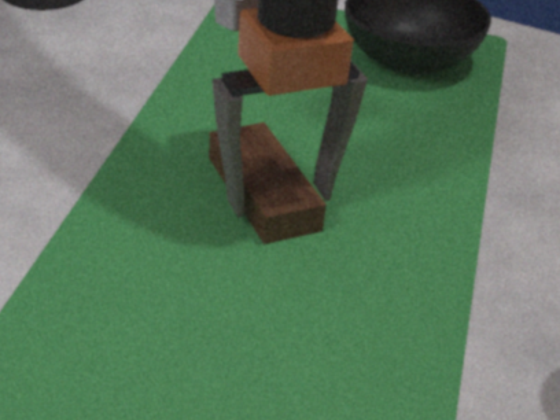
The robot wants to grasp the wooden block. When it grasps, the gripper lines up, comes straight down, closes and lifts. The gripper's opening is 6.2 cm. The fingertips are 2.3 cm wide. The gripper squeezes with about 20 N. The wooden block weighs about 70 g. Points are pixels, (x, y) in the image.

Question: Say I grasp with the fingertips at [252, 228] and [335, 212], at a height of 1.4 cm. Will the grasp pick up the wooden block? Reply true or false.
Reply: true
